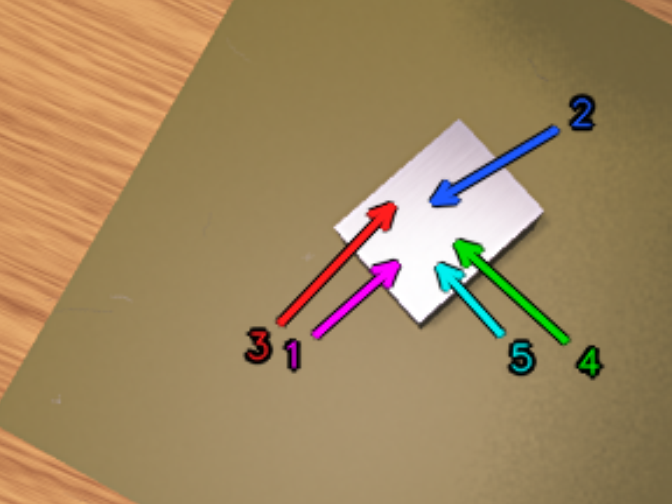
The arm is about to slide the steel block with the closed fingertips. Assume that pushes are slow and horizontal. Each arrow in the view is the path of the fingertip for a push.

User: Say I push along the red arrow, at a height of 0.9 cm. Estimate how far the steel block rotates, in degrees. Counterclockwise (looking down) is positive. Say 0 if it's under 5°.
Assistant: -40
